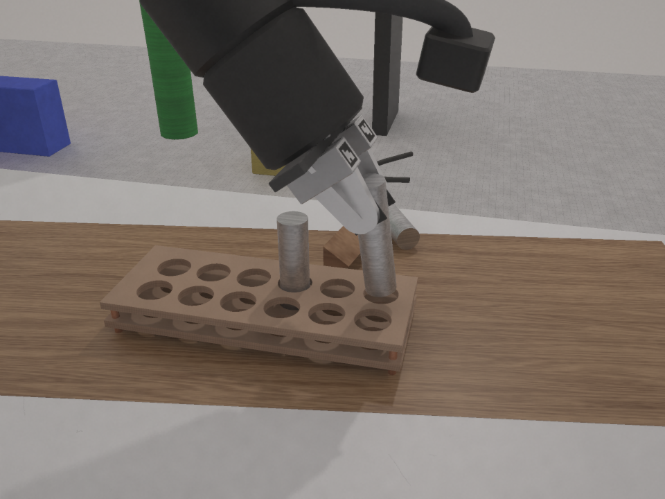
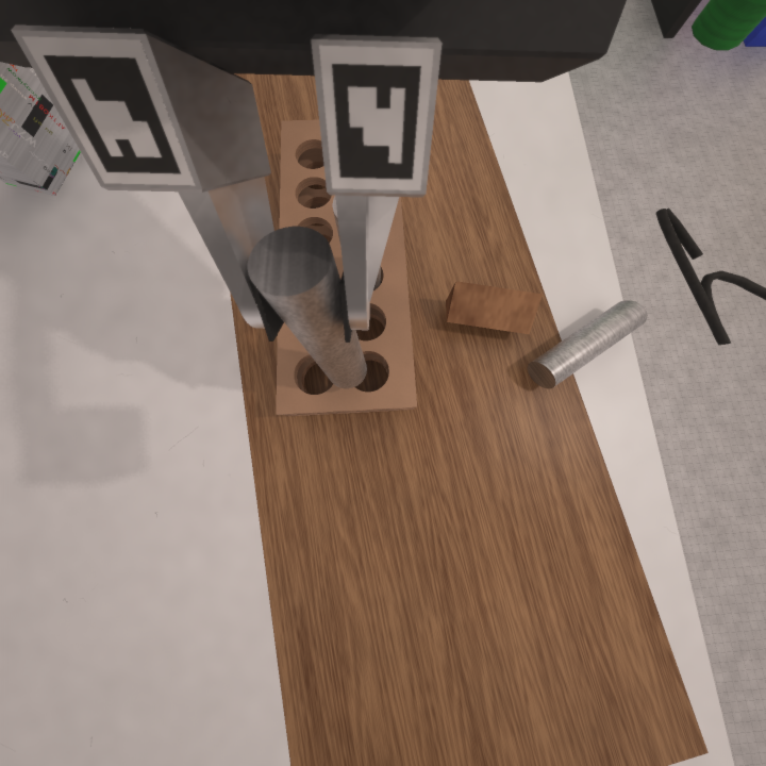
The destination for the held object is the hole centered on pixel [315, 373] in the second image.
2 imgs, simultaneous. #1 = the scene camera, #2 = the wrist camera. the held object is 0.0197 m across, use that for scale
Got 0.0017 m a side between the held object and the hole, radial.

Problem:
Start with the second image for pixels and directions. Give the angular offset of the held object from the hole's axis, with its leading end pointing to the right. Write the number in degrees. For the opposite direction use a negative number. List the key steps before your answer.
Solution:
Leading end at (347, 369)
50 mm back along its center line: (319, 316)
If it were straight, that would be at (328, 333)
The difference has a component of 9.9 px to the left
At about 3.18 px/mm, that's 9.9 / 3.18 = 3.1 mm
Its rear end leans asin(3.1 / 50) = 4° that way, so its leading end points to the right
So: 4
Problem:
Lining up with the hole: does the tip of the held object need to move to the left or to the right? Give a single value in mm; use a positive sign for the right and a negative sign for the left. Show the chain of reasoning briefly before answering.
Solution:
Leading end at (347, 369), hole at (315, 373)
Gap along the axis ≈ 11.5 mm
Pushed straight in, it lands at (349, 374)
Its miss has a component of 34.8 px to the right
Scale that way ≈ 1.84 px/mm
Offset = 34.8 / 1.84 = 18.9 mm
So: -18.9
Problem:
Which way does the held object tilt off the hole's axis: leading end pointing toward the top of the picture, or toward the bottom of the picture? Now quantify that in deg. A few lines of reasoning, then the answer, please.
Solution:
Leading end at (347, 369)
50 mm back along its center line: (319, 316)
If it were straight, that would be at (328, 333)
The difference has a component of 18.2 px toward the top of the picture
At about 3.0 px/mm, that's 18.2 / 3.0 = 6.1 mm
Its rear end leans asin(6.1 / 50) = 7° that way, so its leading end points toward the bottom of the picture
So: down, 7°
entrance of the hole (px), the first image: (372, 319)
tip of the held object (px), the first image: (381, 287)
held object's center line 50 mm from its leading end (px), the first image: (372, 218)
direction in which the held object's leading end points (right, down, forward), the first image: [0.13, 0.85, 0.52]
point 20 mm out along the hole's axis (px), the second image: (304, 364)
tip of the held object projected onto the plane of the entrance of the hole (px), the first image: (380, 302)
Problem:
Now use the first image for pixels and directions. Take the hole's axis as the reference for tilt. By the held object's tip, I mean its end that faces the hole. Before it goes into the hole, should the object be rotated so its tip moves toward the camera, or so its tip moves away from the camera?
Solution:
It should be rotated so its tip moves toward the camera.
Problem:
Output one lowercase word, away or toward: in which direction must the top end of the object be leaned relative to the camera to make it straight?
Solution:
away
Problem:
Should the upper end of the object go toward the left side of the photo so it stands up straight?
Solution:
No
